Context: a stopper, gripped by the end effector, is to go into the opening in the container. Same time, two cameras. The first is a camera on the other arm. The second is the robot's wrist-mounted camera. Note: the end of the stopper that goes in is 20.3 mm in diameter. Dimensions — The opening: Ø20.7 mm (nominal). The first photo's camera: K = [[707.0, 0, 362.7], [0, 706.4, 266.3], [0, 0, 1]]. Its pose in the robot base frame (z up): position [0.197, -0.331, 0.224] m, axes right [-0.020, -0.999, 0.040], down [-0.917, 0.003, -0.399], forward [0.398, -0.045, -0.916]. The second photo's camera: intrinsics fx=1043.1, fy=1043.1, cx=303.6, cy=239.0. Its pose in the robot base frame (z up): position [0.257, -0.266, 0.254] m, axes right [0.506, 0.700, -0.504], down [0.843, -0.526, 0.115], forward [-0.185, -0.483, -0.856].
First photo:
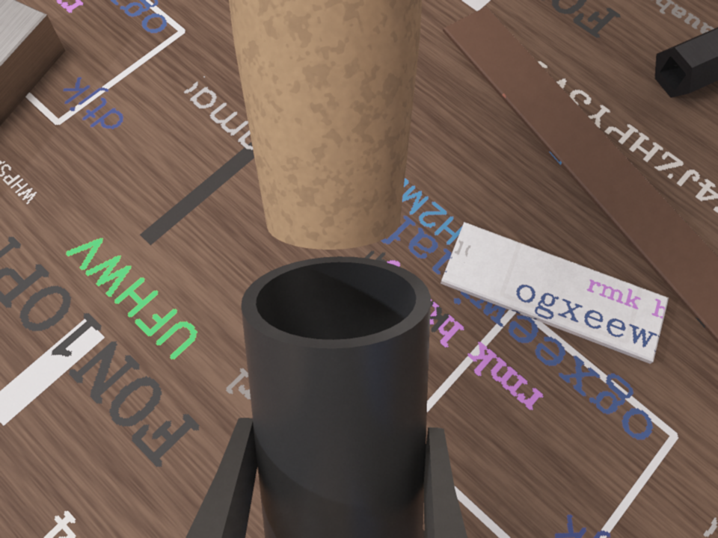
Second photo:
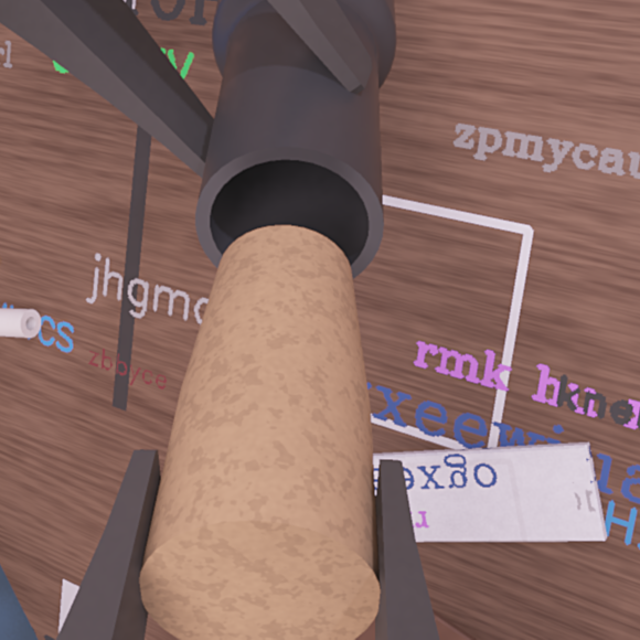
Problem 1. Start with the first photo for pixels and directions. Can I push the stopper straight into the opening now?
Yes. It's lined up and straight, so guide it straight in.
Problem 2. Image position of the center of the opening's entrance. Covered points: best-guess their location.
(336, 297)
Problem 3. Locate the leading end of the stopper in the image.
(333, 221)
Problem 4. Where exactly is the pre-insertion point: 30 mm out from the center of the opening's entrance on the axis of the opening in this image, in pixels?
(328, 59)
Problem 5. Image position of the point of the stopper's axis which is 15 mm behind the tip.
(329, 99)
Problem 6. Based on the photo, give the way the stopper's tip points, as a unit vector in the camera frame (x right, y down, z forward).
[0.01, 0.90, 0.44]
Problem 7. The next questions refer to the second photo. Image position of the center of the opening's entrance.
(289, 226)
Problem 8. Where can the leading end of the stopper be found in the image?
(285, 278)
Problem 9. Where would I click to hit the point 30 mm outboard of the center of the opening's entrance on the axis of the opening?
(275, 396)
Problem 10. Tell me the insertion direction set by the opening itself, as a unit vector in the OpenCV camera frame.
[0.04, -0.62, 0.79]
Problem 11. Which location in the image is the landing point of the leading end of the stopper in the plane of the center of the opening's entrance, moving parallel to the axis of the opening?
(289, 226)
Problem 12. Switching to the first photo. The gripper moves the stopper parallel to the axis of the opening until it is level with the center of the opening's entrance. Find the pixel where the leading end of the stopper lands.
(336, 297)
